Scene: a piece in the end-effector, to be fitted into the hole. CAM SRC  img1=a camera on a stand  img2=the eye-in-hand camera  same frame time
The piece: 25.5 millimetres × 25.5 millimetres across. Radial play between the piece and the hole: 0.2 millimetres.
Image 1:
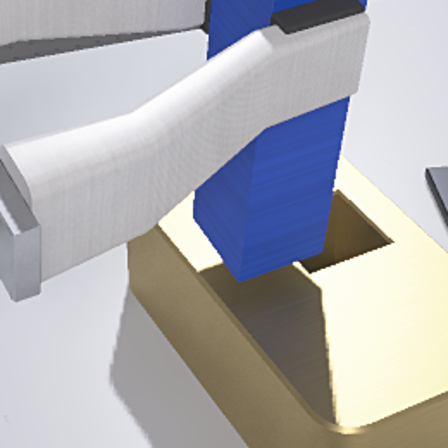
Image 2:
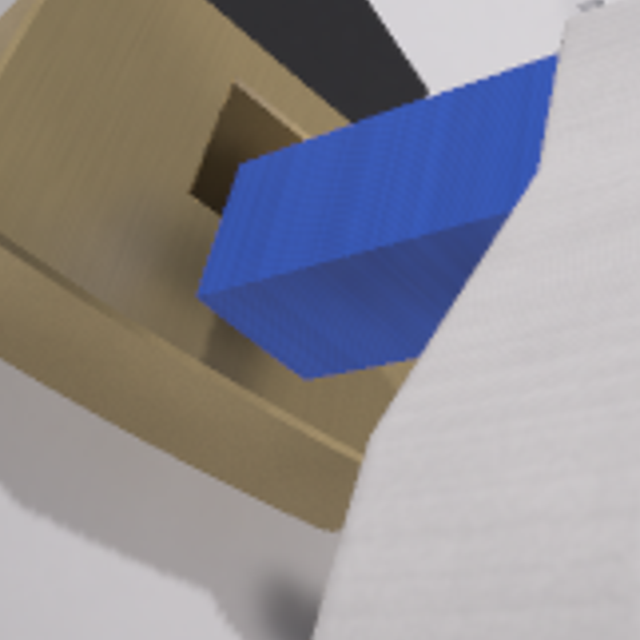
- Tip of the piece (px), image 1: [256, 234]
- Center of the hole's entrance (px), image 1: [324, 229]
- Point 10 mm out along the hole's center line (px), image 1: [326, 201]
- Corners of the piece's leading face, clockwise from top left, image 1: [191, 217], [273, 189], [322, 252], [238, 282]
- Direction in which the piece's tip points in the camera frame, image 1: [-0.04, 0.78, 0.63]
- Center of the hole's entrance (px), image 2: [269, 175]
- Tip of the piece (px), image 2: [271, 272]
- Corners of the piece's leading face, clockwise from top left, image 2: [240, 164], [335, 252], [304, 380], [195, 297]
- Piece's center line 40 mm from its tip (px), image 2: [478, 215]
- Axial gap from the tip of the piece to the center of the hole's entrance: 8 mm
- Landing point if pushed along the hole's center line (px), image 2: [242, 286]
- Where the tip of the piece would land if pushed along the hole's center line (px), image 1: [255, 258]

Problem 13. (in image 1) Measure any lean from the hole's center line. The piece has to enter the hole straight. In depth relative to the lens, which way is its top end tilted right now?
Toward the lens

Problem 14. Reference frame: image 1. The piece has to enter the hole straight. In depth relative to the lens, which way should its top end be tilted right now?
Away from the lens

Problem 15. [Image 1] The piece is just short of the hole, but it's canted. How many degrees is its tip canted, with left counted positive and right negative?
+5°

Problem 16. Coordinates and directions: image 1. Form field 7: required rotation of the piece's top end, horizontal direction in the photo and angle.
Left, 5°

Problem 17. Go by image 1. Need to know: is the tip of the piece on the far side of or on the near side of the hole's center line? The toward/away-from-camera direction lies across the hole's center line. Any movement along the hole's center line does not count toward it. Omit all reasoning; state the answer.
Near side

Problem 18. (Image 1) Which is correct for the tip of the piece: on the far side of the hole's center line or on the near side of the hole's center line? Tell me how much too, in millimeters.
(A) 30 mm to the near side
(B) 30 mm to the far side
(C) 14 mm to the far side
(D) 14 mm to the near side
D

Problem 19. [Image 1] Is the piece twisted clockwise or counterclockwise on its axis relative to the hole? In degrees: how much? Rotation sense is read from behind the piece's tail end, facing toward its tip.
0 deg
